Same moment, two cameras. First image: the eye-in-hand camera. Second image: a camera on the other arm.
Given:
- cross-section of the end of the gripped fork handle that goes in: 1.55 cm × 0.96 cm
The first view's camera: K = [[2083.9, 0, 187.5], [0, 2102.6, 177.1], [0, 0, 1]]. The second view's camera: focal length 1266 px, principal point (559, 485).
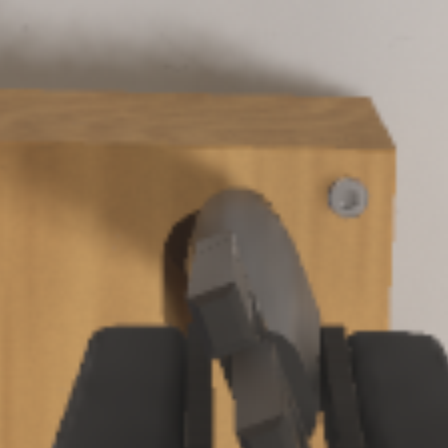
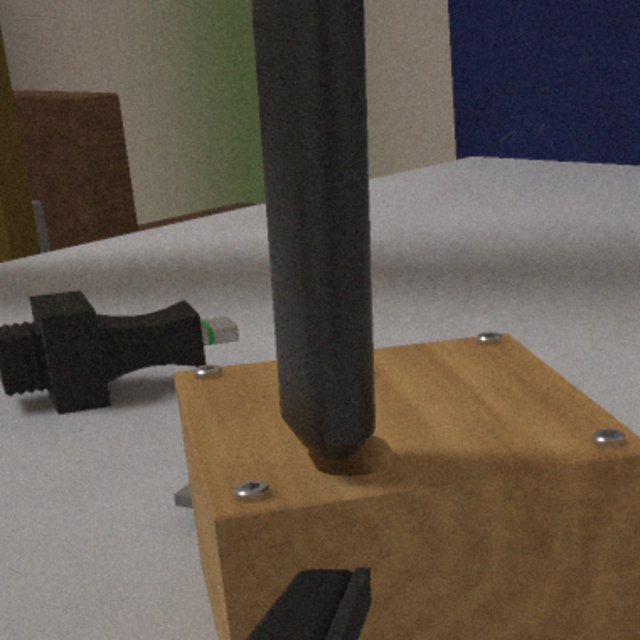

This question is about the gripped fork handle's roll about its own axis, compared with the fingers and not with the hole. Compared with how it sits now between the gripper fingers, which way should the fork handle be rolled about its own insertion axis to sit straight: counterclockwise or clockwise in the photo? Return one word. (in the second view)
clockwise

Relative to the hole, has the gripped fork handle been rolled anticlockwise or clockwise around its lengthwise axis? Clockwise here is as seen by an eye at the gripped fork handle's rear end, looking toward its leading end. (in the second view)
Anticlockwise

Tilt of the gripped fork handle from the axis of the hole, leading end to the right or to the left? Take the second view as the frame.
Left

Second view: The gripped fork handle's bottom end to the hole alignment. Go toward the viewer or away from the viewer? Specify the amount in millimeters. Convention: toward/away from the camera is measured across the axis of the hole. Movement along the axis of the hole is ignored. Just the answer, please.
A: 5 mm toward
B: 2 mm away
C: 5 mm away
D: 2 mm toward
C

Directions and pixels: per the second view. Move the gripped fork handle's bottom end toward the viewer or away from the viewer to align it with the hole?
Away

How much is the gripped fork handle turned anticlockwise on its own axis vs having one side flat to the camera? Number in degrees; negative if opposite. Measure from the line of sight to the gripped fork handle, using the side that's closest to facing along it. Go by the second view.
31.5

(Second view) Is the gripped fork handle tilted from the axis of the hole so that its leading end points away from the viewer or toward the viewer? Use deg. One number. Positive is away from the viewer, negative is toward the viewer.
9.6

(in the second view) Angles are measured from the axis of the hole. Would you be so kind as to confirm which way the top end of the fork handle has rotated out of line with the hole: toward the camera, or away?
Toward

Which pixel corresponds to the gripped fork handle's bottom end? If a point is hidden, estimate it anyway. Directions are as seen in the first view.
(246, 252)

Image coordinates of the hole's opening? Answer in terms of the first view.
(211, 281)

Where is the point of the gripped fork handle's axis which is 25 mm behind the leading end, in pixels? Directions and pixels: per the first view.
(249, 268)

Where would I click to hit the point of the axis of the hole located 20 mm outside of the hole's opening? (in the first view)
(213, 328)

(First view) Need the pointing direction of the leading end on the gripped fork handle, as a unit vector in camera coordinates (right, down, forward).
[0.02, -0.03, 1.00]

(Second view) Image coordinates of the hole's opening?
(352, 454)

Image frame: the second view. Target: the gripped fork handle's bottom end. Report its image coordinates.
(329, 445)

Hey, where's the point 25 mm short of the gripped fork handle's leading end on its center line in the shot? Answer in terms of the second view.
(320, 275)

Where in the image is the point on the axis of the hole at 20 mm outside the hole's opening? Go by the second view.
(339, 318)

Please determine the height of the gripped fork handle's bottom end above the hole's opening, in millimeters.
3

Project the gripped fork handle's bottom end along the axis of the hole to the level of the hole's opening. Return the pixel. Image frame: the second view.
(331, 468)

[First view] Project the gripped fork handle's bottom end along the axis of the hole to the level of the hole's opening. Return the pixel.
(245, 245)

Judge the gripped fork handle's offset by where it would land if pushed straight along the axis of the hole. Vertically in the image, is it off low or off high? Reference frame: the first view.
High

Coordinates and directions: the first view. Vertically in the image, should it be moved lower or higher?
Lower
